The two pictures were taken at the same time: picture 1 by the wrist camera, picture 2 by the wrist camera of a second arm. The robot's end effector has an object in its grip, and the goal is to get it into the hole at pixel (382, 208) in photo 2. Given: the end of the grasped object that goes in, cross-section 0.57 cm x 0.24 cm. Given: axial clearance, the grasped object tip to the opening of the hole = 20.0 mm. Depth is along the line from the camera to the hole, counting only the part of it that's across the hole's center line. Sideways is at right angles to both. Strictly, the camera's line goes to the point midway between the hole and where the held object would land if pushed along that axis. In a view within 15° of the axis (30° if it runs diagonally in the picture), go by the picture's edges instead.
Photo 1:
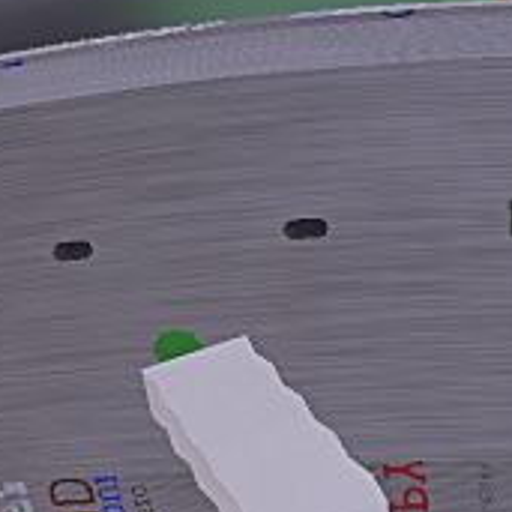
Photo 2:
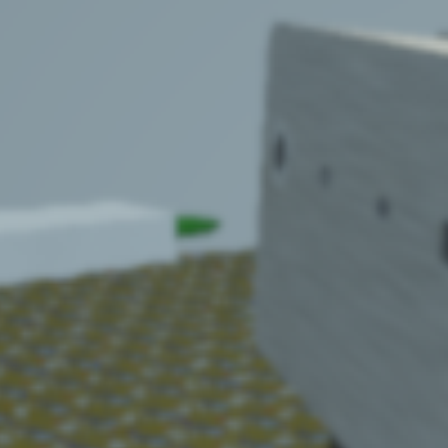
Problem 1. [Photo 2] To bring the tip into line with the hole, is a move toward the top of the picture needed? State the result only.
Yes
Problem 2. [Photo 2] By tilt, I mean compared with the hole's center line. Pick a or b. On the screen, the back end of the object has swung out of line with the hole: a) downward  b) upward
a
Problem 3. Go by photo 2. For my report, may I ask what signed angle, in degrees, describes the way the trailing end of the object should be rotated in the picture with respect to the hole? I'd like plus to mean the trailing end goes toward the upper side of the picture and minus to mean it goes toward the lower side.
+7°
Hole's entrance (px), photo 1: (305, 228)
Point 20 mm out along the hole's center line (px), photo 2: (236, 198)
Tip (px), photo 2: (214, 222)
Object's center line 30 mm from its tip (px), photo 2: (32, 243)
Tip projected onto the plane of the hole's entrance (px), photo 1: (204, 274)
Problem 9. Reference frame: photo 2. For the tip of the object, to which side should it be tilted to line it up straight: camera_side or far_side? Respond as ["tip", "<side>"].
["tip", "camera_side"]
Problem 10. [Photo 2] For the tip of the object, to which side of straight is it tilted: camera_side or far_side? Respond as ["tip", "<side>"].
["tip", "far_side"]
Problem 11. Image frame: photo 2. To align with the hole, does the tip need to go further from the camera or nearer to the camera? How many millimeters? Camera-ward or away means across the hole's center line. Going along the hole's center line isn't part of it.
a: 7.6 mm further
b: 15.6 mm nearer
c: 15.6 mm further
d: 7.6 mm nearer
b
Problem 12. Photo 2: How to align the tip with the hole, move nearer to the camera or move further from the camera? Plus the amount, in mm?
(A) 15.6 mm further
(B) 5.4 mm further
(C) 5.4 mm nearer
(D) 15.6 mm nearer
D
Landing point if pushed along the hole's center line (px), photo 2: (352, 231)
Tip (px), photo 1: (167, 335)
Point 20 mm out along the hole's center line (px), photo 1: (278, 285)
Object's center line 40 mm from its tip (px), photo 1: (286, 489)
